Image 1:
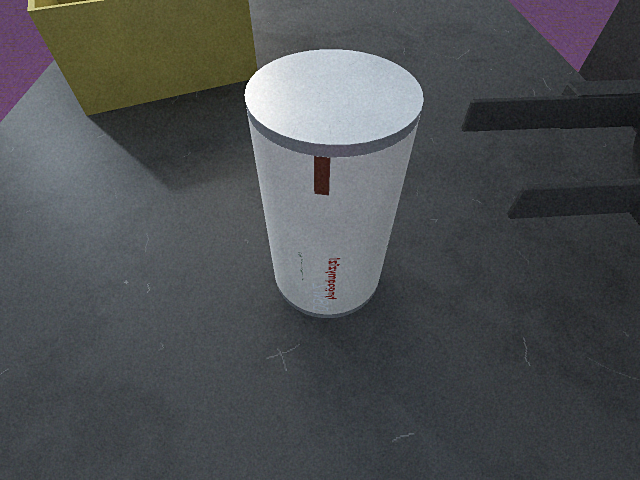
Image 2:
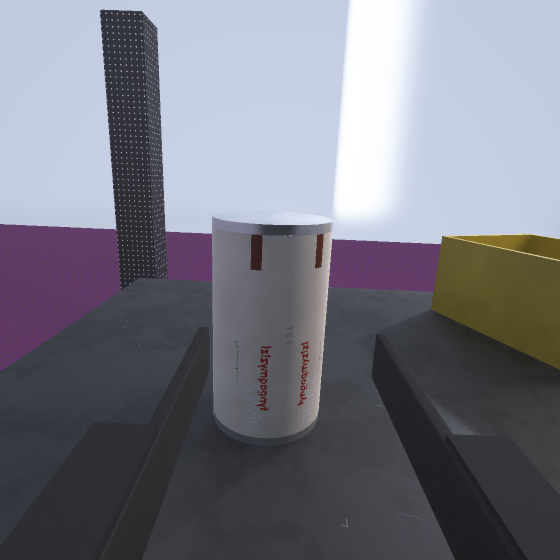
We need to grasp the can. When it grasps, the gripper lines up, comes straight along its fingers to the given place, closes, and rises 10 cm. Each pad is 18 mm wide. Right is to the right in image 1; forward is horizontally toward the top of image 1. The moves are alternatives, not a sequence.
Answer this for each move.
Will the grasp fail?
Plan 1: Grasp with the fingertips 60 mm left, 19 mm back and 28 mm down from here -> Yes
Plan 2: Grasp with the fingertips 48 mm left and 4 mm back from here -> Yes
